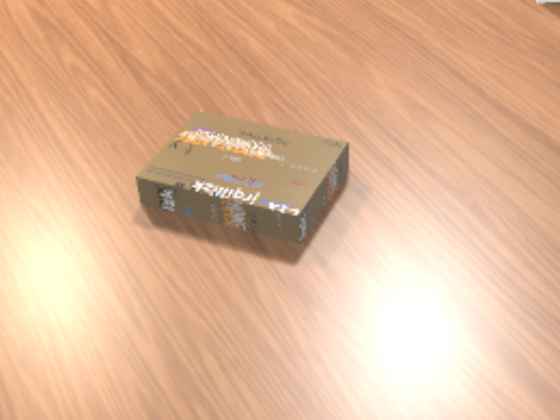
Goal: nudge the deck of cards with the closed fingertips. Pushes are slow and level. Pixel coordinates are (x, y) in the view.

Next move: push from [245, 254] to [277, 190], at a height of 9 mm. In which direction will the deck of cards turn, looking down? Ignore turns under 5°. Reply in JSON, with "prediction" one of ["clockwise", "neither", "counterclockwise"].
{"prediction": "counterclockwise"}
